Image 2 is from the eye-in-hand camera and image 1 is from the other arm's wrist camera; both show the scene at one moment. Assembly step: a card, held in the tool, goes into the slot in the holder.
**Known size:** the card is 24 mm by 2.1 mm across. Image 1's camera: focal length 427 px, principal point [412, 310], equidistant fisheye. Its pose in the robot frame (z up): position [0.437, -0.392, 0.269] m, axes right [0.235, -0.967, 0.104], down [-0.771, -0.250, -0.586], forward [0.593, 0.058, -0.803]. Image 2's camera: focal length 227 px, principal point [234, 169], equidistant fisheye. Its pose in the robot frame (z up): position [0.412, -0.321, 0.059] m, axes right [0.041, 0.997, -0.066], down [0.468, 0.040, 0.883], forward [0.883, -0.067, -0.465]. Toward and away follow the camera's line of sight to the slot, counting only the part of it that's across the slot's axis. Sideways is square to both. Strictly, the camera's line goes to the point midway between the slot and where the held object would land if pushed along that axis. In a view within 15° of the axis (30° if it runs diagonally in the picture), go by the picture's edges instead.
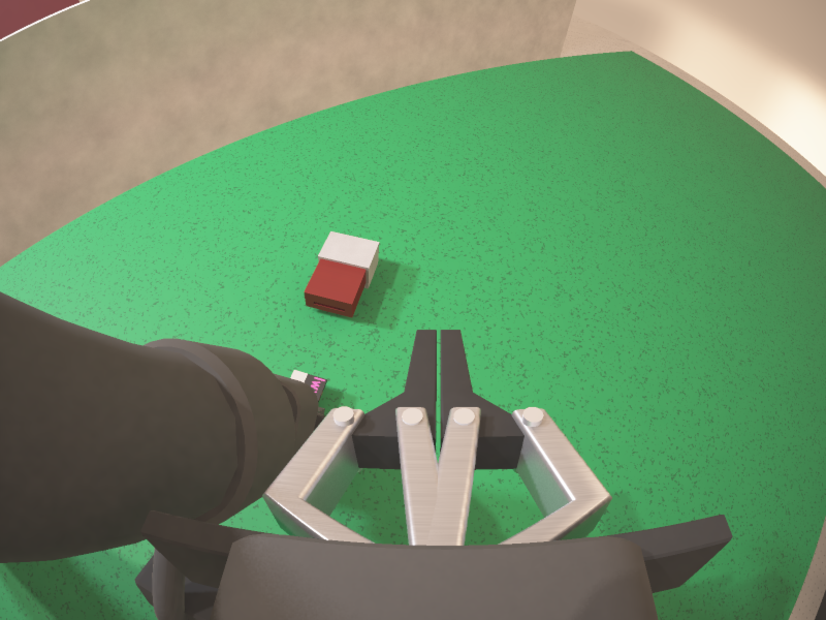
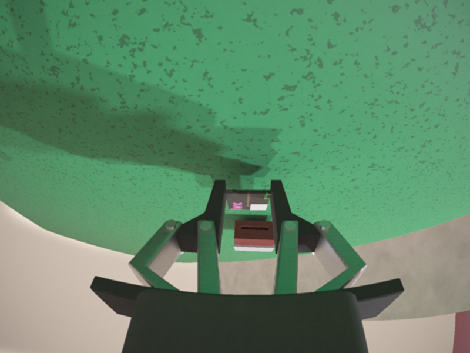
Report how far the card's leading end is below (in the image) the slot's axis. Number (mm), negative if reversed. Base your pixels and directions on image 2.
0.1
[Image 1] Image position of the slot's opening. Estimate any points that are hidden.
[328, 306]
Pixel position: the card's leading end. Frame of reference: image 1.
[310, 375]
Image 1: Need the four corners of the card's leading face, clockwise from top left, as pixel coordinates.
[294, 369], [327, 379], [327, 380], [294, 371]
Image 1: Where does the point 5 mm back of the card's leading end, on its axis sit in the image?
[308, 381]
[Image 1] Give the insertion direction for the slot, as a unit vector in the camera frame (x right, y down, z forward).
[0.22, -0.77, 0.59]
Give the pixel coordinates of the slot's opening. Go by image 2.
[255, 228]
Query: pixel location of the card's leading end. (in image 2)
[247, 208]
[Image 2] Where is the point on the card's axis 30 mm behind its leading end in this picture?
[248, 192]
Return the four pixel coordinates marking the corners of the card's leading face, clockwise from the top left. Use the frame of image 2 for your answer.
[228, 206], [265, 206], [265, 210], [228, 209]
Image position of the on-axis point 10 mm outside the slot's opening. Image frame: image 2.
[255, 225]
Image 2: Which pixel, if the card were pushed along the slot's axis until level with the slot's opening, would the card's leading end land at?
[247, 228]
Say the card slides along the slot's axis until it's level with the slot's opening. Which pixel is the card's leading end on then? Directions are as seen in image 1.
[337, 308]
